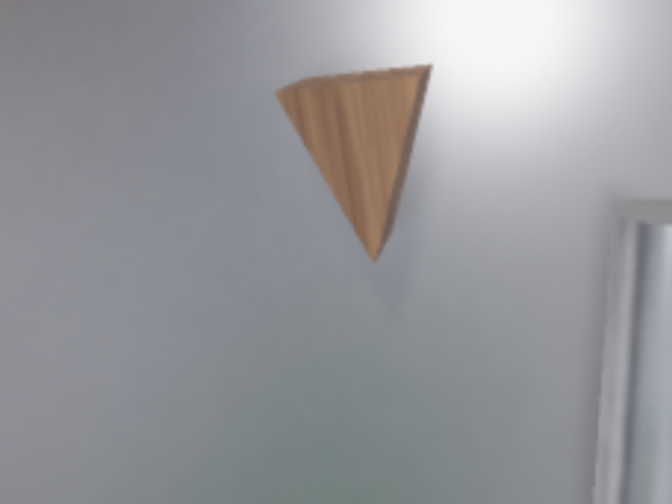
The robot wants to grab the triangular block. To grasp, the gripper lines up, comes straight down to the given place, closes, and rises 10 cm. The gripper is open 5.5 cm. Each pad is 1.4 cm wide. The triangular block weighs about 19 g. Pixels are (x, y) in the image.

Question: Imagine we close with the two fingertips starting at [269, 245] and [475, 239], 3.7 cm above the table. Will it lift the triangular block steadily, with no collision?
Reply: No
